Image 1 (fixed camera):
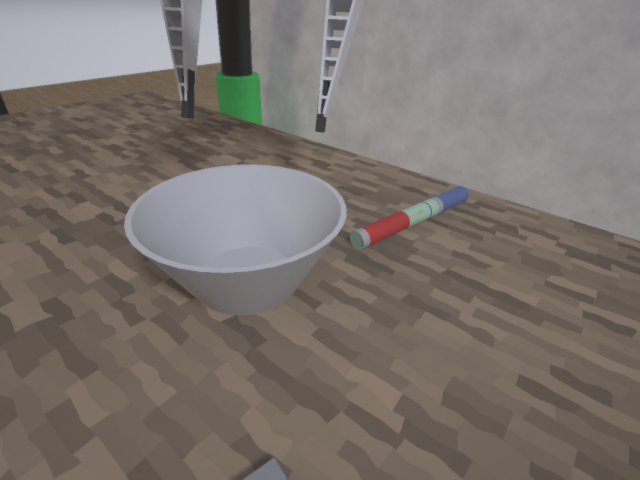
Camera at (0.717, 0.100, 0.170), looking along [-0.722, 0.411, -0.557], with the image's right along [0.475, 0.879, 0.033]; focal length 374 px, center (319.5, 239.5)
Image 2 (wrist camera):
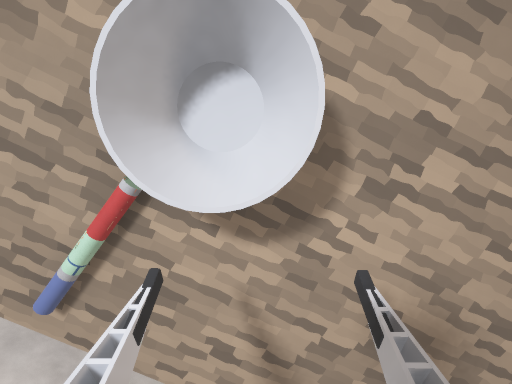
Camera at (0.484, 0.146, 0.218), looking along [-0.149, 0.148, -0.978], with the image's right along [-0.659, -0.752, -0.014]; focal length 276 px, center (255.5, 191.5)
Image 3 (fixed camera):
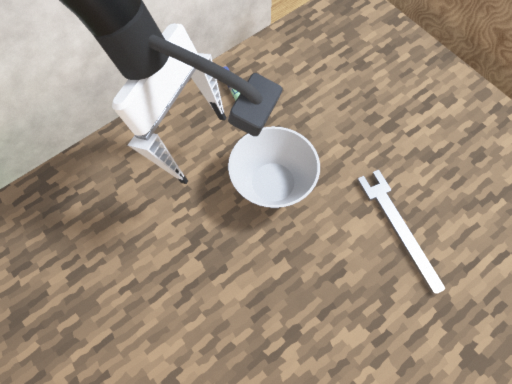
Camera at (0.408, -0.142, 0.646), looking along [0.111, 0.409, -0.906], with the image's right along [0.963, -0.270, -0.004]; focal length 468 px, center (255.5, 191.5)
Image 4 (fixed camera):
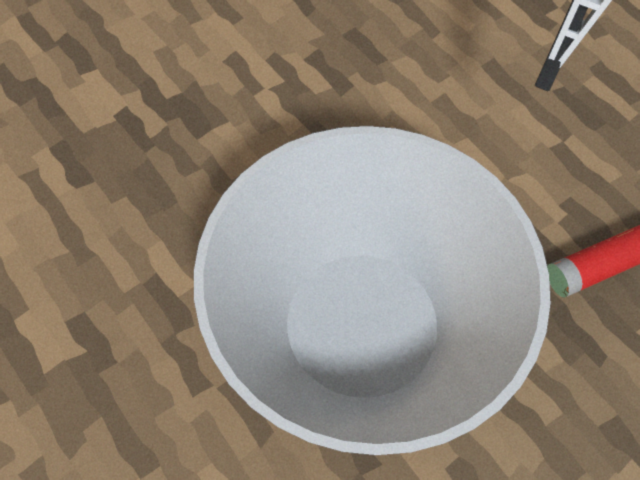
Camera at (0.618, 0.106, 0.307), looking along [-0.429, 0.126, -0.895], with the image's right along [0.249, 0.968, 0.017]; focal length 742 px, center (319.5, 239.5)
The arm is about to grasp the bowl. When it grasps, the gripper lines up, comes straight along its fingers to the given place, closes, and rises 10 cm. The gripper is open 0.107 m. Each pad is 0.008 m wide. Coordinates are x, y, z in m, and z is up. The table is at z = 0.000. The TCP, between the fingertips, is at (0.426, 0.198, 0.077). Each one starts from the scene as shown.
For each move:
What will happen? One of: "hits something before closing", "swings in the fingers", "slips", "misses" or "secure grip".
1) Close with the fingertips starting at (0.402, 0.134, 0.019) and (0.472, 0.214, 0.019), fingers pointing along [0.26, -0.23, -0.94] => misses
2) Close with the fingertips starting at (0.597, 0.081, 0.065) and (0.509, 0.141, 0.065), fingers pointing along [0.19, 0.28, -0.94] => misses
